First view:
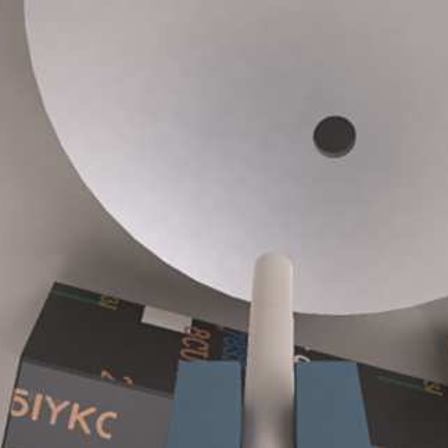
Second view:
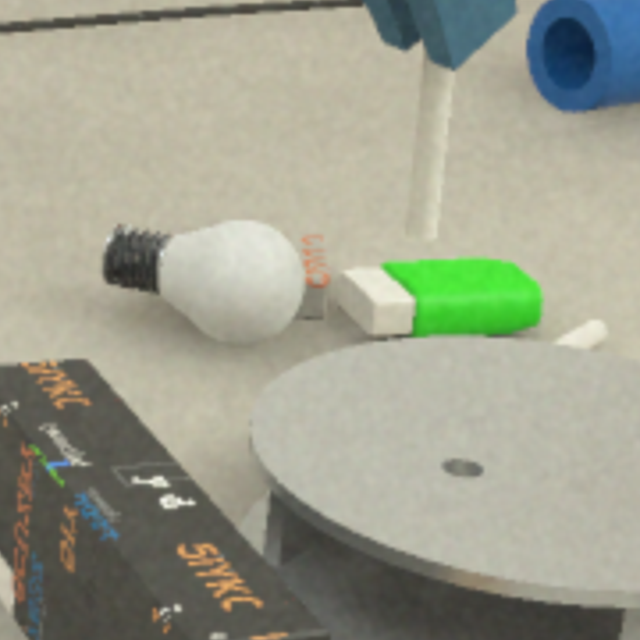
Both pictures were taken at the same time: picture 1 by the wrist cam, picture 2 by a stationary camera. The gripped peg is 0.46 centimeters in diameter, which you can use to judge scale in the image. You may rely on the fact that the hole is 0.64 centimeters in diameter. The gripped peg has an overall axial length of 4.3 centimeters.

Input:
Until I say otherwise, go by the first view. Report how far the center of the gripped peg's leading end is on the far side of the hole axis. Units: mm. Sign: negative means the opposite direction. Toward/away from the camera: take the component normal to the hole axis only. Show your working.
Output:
The first view: leading end at (272, 269), hole at (334, 137)
The second view: leading end at (420, 234), hole at (462, 468)
Let g be the gap along the axis, d the offset away from the first view's camera, and s the offset to the right in the first view
s ≈ -9.8 mm
In the first view it looks 13.4 mm out along the axis: 0.29 g + 0.95 d + 0.11 s = 13.4
In the second view it looks 32.7 mm out along the axis: 0.91 g - 0.33 d - 0.24 s = 32.7
Solving: g = 35.0 mm, d = 4.6 mm
Answer: 4.6
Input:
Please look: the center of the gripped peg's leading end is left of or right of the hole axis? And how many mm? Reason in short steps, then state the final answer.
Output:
Leading end at (272, 269), hole at (334, 137)
Gap along the axis ≈ 35.0 mm
Pushed straight in, it lands at (271, 174)
Its miss has a component of 66.4 px left
Scale that way ≈ 6.75 px/mm
Offset = 66.4 / 6.75 = 9.8 mm
Answer: Left, 9.8 mm
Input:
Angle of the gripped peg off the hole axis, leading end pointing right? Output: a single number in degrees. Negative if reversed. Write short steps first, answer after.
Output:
Leading end at (272, 269)
30 mm back along its center line: (268, 408)
If it were straight, that would be at (274, 404)
The difference has a component of 6.1 px left
At about 10.97 px/mm, that's 6.1 / 10.97 = 0.6 mm
Its back end leans asin(0.6 / 30) = 1° that way, so its leading end points right
Answer: 1
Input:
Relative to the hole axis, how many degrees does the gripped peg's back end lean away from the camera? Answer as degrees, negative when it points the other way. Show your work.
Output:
If it were straight, the gripped peg would be seen about 24° from end-on
It's seen about 25° from end-on
Its back end leans 25 - 24 = 1° away from the camera, so its leading end points toward the camera
Answer: 1
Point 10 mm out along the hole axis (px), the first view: (339, 158)
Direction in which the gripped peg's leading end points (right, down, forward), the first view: [0.02, -0.48, 0.88]
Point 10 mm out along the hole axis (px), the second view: (471, 407)
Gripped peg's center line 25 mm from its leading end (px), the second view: (437, 69)
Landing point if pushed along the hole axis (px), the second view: (393, 452)
